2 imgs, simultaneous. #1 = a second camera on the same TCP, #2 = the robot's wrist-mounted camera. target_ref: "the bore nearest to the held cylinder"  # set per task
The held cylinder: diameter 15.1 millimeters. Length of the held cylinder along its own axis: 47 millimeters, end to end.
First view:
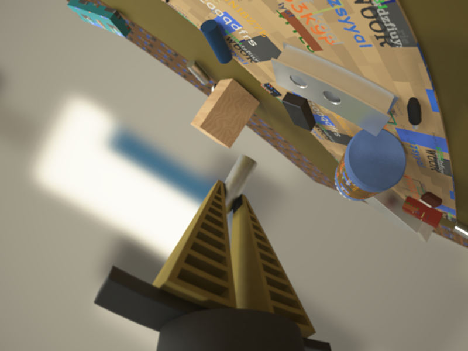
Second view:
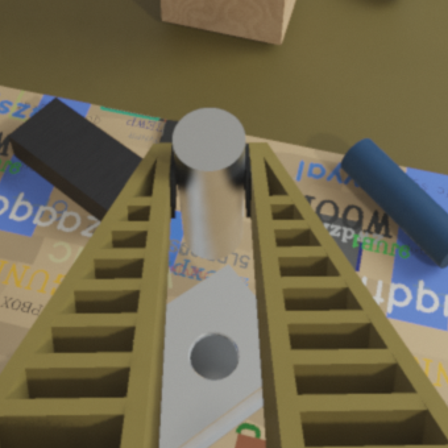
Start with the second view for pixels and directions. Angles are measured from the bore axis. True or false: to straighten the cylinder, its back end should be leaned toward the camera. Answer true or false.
false
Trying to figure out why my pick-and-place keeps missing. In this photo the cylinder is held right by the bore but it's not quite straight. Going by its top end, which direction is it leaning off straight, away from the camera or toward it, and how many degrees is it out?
Toward the camera, 7°
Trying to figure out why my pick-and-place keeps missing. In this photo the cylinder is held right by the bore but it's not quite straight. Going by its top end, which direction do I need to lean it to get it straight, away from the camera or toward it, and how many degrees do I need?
Away from the camera, 7°
